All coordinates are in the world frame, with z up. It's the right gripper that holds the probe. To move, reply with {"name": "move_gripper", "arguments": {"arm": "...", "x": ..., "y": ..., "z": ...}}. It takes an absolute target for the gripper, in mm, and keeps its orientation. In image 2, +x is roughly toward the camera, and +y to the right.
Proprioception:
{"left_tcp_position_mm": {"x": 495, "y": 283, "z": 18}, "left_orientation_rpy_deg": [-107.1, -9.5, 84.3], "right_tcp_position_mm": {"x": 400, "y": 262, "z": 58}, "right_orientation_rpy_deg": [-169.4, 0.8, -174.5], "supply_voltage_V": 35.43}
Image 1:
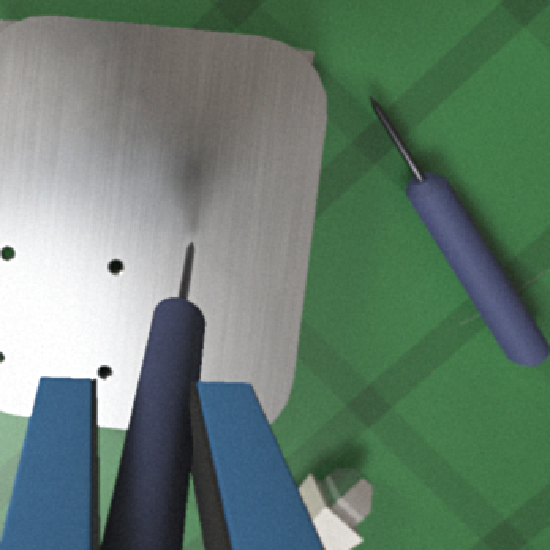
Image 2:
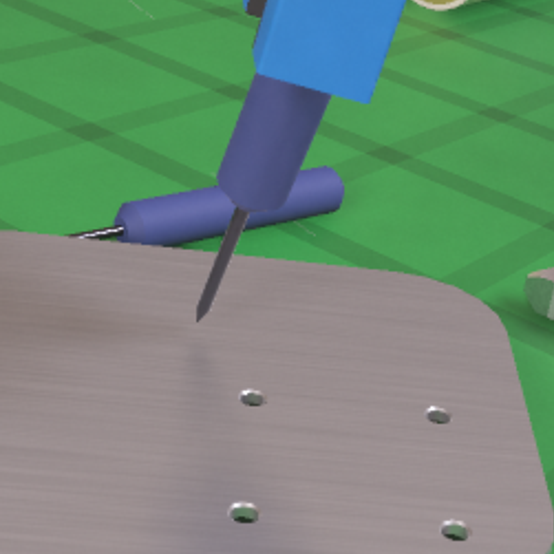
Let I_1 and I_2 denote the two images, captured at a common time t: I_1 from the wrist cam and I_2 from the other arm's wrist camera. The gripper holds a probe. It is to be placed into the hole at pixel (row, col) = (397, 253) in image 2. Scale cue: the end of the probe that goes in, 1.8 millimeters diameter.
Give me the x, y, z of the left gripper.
{"x": 495, "y": 283, "z": 18}
